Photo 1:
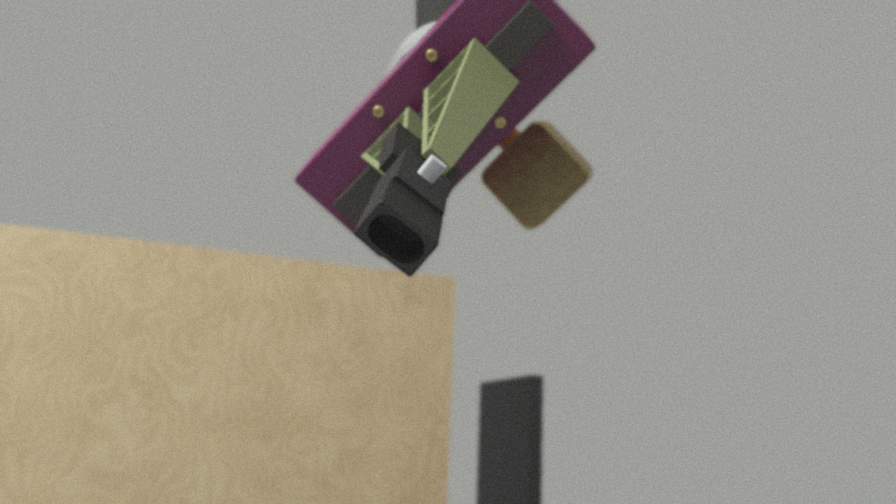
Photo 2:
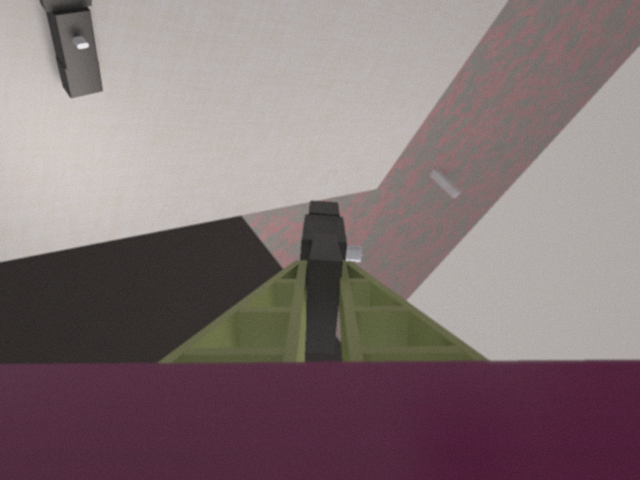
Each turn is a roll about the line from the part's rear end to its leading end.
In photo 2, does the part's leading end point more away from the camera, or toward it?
Away
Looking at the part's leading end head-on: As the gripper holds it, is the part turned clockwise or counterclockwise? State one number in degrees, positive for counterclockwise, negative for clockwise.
5
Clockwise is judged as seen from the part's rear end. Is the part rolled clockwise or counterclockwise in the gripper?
Clockwise
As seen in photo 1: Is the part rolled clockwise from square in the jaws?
No
